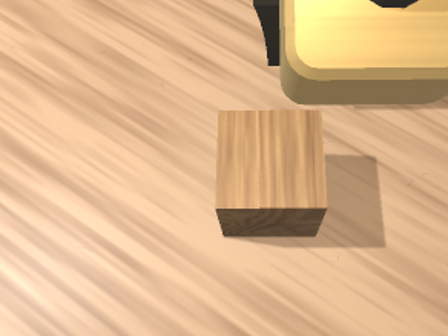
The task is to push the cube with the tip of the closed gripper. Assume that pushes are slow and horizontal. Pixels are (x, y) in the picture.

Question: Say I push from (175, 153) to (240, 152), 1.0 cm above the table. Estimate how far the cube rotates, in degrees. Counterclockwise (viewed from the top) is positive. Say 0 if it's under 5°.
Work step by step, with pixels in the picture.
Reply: In the picture, it goes mostly right.
The center of mass is at (269, 177). Projected to the push's height, it's at (269, 185).
The push's line passes above the center of mass.
Pushing right, above the center of mass, turns it clockwise.
Answer: -15
